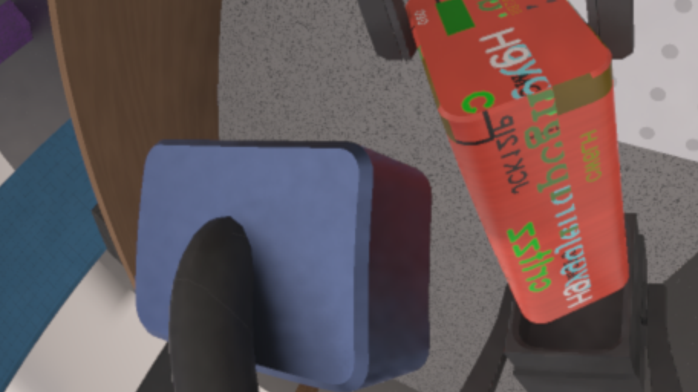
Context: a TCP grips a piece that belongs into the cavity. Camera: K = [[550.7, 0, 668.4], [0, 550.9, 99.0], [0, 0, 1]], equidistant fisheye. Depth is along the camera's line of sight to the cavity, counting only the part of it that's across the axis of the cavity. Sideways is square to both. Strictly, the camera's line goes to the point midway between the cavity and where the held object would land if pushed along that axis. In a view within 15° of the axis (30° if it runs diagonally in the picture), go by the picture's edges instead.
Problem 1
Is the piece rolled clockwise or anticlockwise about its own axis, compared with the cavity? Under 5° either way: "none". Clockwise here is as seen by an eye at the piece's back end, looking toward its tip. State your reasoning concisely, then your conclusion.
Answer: Across its tip, its midline runs from (502, 262) to (596, 222)
Matched to the cavity, that would run from (499, 239) to (601, 244)
So it's rolled about 31° anticlockwise
Final answer: Anticlockwise
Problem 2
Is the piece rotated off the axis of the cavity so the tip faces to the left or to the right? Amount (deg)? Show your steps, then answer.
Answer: Tip at (549, 242)
50 mm back along its center line: (517, 123)
If it were straight, that would be at (507, 121)
The difference has a component of 9.2 px to the right
At about 4.3 px/mm, that's 9.2 / 4.3 = 2.1 mm
Its back end leans asin(2.1 / 50) = 2° that way, so its tip points to the left
Final answer: Left, 2°
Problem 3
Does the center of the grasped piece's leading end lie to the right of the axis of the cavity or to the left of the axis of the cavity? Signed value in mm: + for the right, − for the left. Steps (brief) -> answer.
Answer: Tip at (549, 242), cavity at (573, 279)
Gap along the axis ≈ 25.4 mm
Pushed straight in, it lands at (565, 283)
Its miss has a component of 9.1 px to the left
Scale that way ≈ 2.97 px/mm
Offset = 9.1 / 2.97 = 3.1 mm
Final answer: -3.1
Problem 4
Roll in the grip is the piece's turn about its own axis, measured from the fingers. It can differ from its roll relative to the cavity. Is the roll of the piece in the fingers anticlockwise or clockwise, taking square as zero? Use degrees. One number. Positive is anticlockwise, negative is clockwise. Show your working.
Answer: Across its tip, its midline runs from (502, 262) to (596, 222)
Square in the fingers, that would run from (499, 239) to (601, 244)
So it's rolled about 31° anticlockwise
Final answer: 31
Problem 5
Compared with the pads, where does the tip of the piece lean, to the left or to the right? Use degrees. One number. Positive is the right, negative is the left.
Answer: 0
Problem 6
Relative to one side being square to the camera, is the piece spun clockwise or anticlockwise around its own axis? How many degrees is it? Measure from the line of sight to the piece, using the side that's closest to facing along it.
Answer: Anticlockwise, 10°
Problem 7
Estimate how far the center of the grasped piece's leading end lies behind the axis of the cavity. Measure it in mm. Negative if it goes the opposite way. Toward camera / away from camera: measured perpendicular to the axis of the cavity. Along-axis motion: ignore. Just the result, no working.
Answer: -0.7
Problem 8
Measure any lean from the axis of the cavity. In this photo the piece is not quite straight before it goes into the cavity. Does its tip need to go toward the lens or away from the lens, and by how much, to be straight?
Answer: Toward the lens, 2°
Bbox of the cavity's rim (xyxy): [514, 219, 626, 348]
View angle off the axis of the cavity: 31°
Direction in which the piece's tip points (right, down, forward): [-0.01, 0.74, 0.68]
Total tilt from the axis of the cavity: 3°
